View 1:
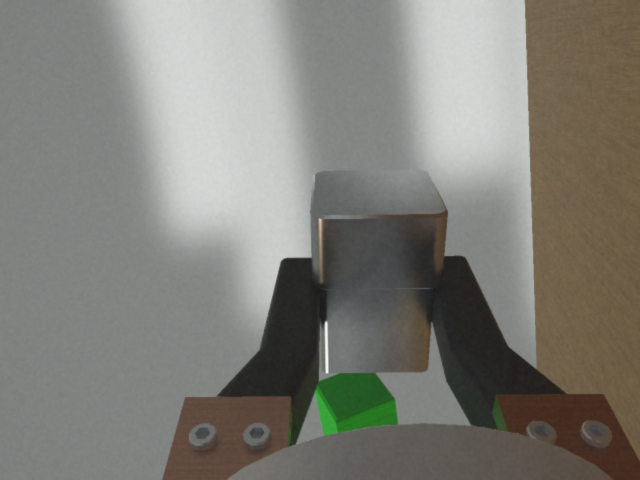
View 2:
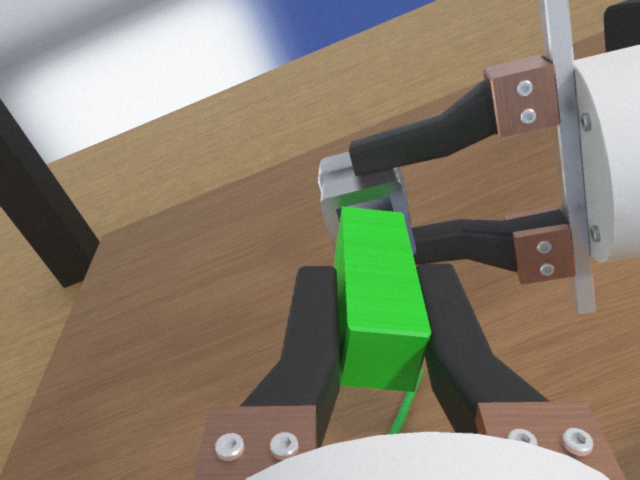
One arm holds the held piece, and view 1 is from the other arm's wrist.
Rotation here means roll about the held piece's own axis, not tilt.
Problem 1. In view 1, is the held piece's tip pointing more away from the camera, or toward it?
Toward
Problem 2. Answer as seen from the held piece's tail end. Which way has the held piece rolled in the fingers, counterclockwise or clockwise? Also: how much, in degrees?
Clockwise, 8°
